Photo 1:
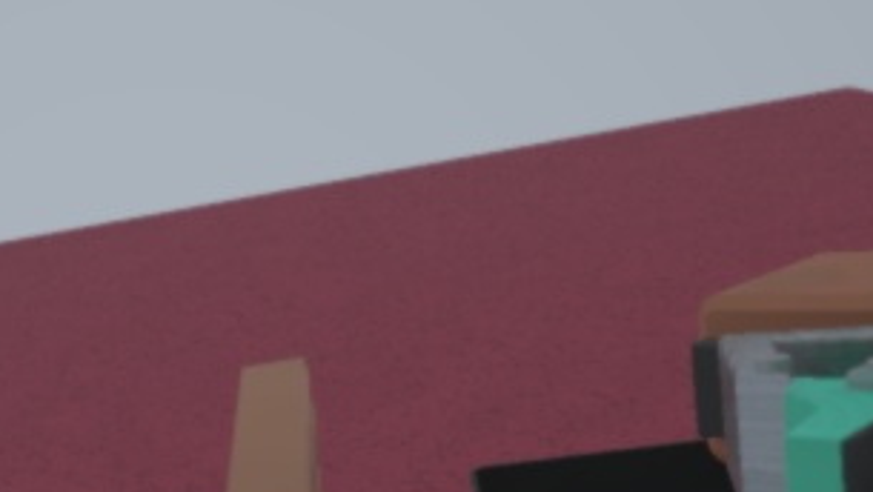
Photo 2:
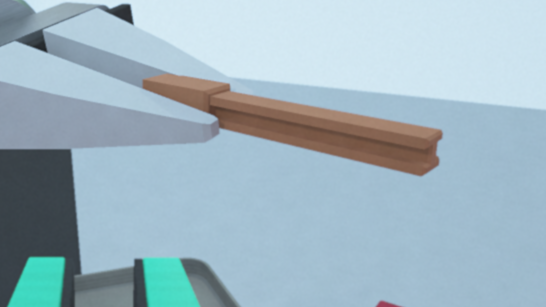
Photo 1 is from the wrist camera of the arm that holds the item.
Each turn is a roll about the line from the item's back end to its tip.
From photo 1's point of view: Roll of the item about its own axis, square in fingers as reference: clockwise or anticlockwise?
anticlockwise
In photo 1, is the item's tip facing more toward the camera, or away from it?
away
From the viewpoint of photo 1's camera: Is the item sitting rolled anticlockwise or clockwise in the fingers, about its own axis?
anticlockwise
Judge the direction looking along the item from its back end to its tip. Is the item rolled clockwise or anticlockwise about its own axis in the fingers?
anticlockwise
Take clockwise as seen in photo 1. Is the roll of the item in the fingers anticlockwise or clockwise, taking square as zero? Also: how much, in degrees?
12 degrees anticlockwise
